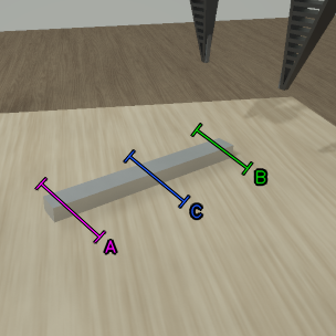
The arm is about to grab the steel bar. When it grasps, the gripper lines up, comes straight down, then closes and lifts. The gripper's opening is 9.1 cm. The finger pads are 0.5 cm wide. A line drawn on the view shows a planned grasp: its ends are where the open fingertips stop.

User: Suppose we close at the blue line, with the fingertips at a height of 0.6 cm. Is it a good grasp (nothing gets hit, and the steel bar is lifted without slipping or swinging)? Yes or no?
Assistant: Yes
